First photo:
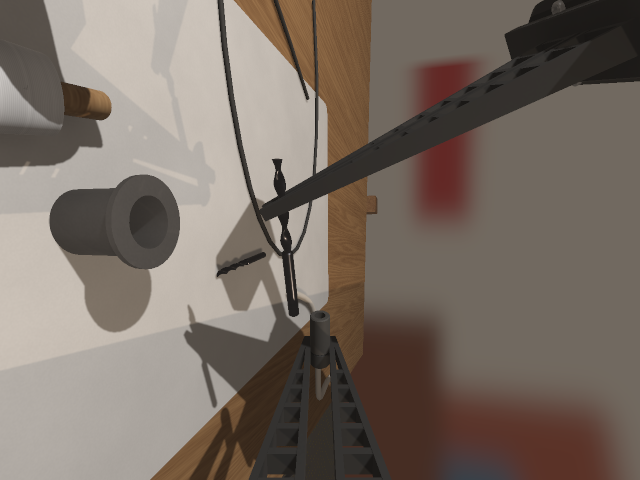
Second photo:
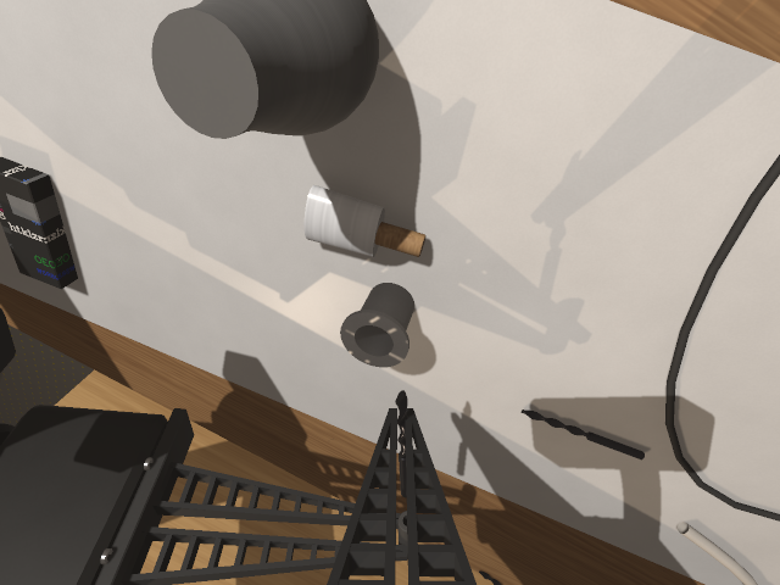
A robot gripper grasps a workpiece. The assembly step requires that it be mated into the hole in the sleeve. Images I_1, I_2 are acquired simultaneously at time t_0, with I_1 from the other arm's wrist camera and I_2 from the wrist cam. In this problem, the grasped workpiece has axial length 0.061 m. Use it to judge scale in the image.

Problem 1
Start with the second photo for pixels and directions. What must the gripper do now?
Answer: Swing the workpiece's tail end 4° toward the camera, pivoting on its leading end. Shift the workpiece 1 mm right and 10 mm toward the camera. Then push it straight in.
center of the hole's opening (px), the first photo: [319, 315]
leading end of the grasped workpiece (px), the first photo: [294, 314]
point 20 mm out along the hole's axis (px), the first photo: [319, 270]
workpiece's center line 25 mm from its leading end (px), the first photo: [287, 257]
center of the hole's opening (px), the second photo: [408, 520]
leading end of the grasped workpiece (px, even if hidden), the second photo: [405, 493]
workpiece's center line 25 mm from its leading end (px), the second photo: [404, 458]
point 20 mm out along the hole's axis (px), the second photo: [408, 497]
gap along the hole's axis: 1 mm
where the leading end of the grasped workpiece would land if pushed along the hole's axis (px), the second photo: [405, 494]
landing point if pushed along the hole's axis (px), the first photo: [294, 316]
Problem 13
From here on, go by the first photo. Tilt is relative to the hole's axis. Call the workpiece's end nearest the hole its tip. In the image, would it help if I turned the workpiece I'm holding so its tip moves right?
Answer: No
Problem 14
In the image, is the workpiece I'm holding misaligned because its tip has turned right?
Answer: Yes
